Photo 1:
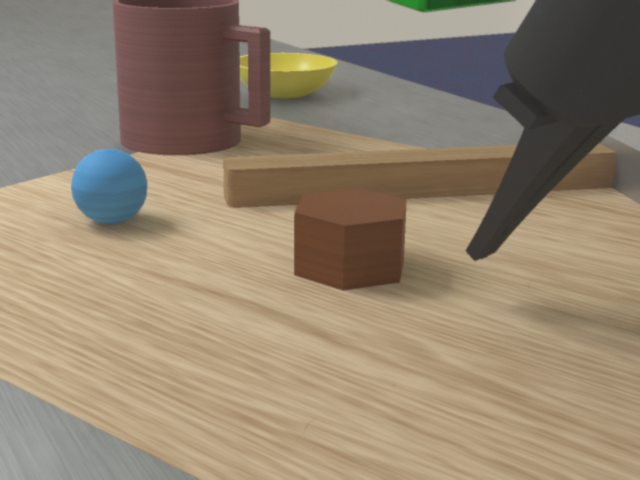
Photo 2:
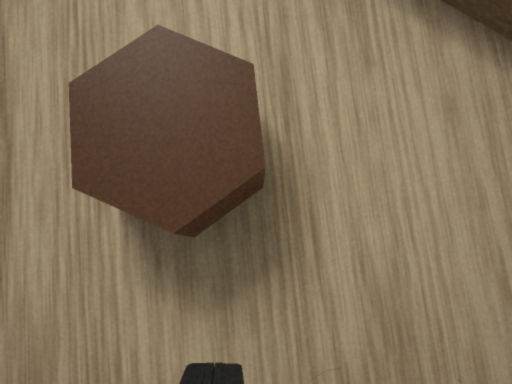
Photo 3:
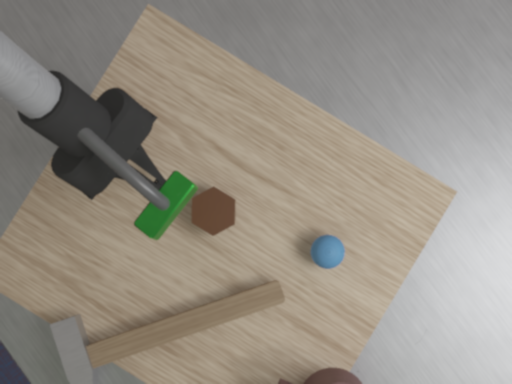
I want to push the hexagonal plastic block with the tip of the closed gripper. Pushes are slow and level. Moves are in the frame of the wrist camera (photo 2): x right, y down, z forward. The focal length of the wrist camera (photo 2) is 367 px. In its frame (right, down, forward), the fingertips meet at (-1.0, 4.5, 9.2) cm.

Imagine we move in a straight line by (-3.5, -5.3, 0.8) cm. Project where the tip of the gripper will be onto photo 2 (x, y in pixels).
(91, 160)

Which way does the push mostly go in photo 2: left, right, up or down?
up

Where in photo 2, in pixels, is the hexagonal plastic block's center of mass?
(177, 141)

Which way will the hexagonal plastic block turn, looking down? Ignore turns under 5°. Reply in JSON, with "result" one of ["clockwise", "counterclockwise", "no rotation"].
{"result": "clockwise"}
